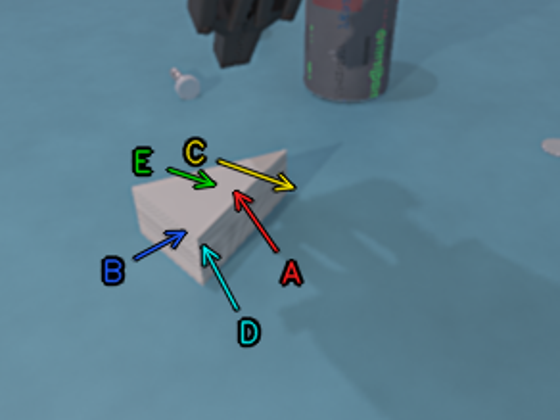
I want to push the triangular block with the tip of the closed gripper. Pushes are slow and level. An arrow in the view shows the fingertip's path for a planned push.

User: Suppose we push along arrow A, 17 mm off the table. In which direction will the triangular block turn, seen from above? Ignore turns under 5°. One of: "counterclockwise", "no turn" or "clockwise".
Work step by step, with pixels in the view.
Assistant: The push goes from [276, 250] to [235, 192].
In the view, it goes mostly up.
The center of mass is at [210, 212].
The push's line passes right of the center of mass.
Pushing up, right of the center of mass, turns it counterclockwise.
Answer: counterclockwise
